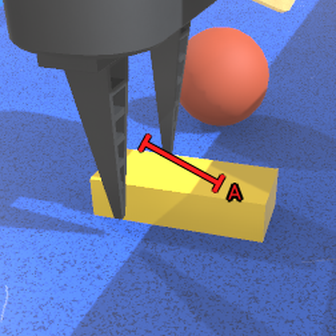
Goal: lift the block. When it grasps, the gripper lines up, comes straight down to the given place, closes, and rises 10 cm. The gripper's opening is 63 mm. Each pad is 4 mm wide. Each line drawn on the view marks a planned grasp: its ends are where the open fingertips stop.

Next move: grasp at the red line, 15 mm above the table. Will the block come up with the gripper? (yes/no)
no
